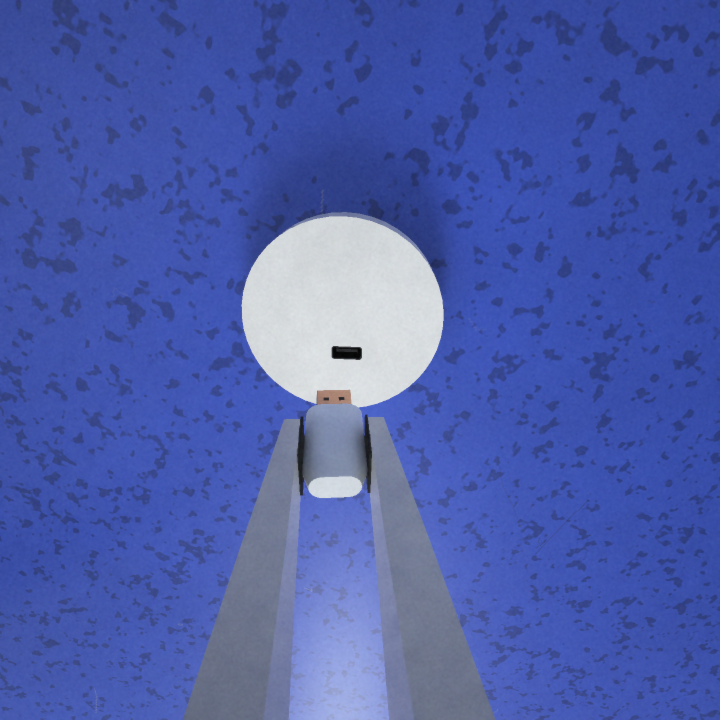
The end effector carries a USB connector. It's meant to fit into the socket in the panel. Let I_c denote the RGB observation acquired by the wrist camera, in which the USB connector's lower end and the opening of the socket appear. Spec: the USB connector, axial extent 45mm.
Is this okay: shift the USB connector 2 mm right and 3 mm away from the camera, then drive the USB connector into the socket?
Not yet. Swing the USB connector's tail end 7° left and 5° towards the camera, pivoting on its tip. Then make that move, and guide it straight in.
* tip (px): (333, 394)
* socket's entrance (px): (346, 352)
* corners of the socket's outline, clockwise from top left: (332, 347), (360, 348), (360, 358), (332, 357)
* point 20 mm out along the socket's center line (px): (343, 372)
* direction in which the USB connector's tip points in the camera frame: [-0.07, -0.51, 0.86]
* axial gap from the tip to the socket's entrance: 45 mm
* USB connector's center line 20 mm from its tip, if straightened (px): (327, 425)
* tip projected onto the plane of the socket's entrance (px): (343, 346)
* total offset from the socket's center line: 4 mm
